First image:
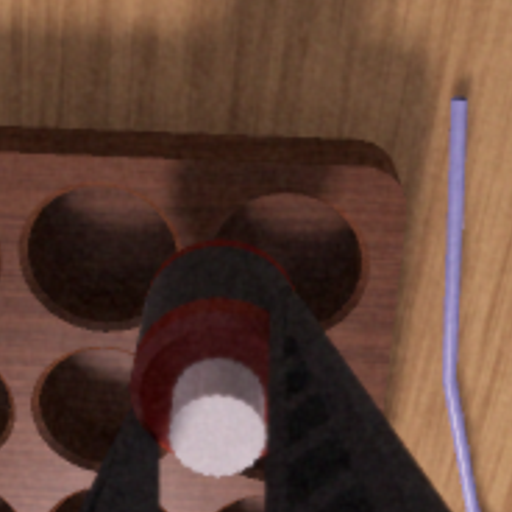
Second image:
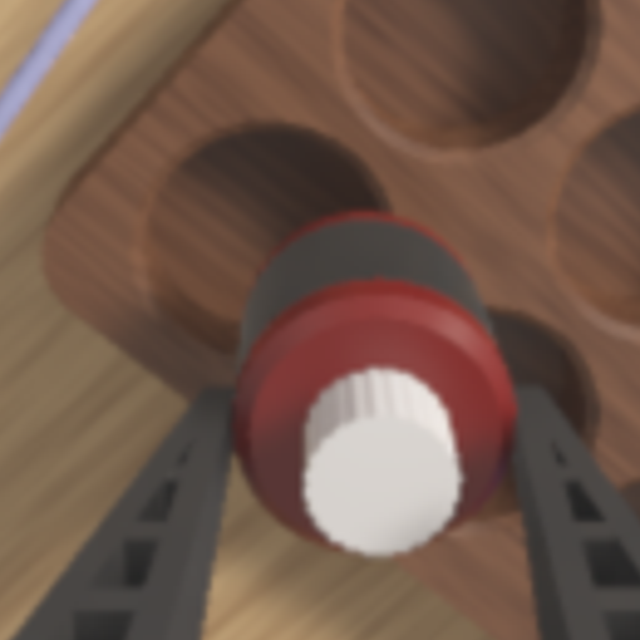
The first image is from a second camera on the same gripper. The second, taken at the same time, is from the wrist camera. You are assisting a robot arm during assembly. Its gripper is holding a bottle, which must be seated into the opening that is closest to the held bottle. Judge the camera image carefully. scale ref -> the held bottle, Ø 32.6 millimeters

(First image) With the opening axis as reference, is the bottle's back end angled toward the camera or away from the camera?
Toward
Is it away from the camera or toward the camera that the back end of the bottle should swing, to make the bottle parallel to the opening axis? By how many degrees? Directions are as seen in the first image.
2.0° away
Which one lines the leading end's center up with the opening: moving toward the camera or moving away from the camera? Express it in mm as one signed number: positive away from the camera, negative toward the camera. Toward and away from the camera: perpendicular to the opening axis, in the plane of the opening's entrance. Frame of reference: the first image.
-4
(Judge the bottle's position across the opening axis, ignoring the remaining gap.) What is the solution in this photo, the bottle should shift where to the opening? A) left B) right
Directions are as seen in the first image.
B
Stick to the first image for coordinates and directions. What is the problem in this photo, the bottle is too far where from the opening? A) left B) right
A
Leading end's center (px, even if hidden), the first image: (221, 305)
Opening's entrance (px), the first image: (285, 267)
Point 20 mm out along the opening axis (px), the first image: (286, 311)
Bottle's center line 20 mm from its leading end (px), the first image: (220, 351)
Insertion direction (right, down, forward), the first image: [0.05, -0.43, 0.90]
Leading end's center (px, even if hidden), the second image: (362, 321)
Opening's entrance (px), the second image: (265, 251)
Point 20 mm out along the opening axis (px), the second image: (270, 298)
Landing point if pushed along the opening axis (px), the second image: (354, 292)
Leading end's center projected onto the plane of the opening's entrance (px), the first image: (224, 279)
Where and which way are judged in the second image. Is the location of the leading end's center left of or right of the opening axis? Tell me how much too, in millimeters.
11 mm right
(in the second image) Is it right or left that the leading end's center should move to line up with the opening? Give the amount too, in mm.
11 mm left
